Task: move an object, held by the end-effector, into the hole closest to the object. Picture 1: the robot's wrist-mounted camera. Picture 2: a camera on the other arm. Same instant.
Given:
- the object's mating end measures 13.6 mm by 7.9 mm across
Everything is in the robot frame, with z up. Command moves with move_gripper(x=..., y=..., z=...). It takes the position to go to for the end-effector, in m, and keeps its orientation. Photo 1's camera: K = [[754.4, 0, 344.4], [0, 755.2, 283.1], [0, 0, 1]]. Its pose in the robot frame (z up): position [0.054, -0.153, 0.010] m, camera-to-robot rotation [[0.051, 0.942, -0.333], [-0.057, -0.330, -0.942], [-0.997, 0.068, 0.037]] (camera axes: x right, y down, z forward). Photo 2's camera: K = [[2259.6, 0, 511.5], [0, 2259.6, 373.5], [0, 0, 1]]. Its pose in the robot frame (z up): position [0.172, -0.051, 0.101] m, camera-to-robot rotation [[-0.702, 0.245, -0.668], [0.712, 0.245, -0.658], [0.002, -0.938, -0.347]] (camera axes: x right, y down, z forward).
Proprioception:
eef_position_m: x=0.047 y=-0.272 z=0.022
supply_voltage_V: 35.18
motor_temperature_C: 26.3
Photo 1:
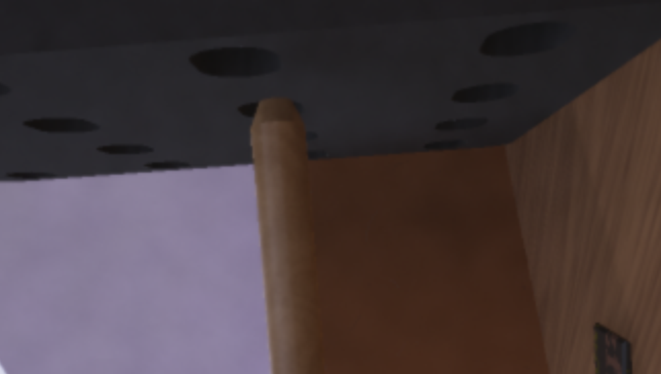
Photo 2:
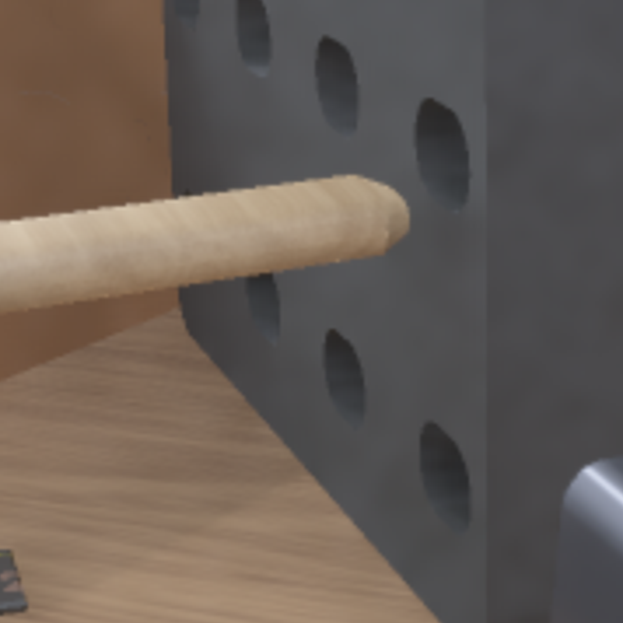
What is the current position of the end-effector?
x=0.047 y=-0.272 z=0.022
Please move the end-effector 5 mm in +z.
move_gripper(x=0.047, y=-0.272, z=0.027)
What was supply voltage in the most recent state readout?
35.18 V
